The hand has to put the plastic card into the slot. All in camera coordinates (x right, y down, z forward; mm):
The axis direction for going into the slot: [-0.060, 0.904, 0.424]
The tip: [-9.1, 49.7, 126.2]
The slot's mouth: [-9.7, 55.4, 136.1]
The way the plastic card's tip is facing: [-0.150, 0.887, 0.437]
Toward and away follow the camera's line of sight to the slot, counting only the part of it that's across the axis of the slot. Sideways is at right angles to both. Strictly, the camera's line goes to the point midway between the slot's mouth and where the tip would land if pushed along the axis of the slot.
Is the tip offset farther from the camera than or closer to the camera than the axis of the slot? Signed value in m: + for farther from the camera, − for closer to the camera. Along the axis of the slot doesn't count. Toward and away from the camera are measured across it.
-0.0065
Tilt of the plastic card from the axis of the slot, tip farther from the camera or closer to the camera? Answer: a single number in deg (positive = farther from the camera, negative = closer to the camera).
1
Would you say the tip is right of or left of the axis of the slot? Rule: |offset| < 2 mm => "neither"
neither
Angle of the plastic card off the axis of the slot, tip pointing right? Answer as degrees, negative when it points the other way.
-5
